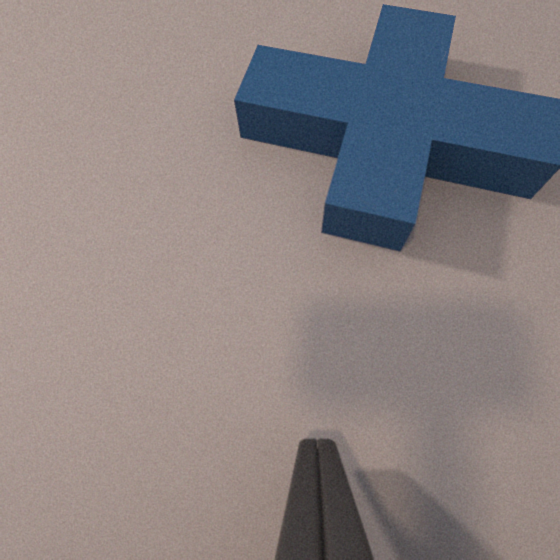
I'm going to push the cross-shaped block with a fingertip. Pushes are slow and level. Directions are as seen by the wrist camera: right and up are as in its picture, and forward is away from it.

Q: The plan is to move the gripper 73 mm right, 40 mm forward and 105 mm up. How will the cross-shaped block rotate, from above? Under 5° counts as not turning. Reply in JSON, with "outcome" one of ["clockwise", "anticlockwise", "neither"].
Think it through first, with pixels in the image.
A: The push goes from (317, 443) to (529, 75).
In the image, it goes mostly up.
The center of mass is at (391, 120).
The push's line passes right of the center of mass.
Pushing up, right of the center of mass, turns it counterclockwise.
Answer: {"outcome": "anticlockwise"}

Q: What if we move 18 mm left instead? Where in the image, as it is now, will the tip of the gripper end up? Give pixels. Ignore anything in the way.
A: (238, 443)

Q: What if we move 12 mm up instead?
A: (319, 393)

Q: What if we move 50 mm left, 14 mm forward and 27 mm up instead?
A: (122, 320)
